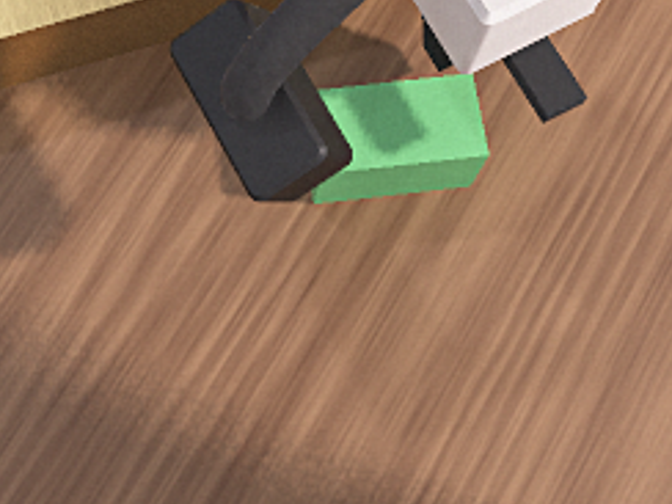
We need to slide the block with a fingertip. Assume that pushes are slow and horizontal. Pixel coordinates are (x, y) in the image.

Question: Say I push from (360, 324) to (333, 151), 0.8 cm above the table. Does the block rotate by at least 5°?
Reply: Yes.
